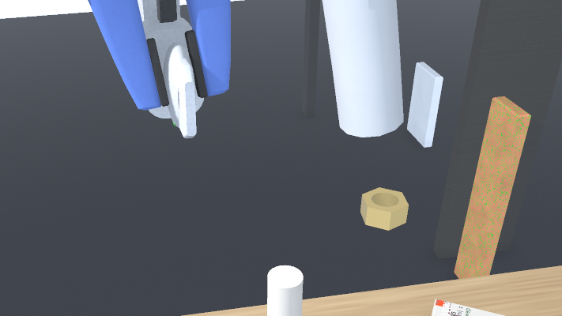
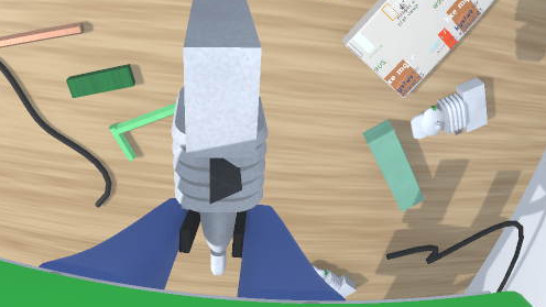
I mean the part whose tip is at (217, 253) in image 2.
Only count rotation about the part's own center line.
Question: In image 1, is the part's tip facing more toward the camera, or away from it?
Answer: Toward
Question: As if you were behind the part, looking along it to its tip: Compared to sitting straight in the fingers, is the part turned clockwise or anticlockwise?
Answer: Anticlockwise
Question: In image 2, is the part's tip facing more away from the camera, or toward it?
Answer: Away
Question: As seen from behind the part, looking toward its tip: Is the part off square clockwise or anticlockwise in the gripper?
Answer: Anticlockwise
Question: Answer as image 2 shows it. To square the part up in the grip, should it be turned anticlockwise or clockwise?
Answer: Clockwise
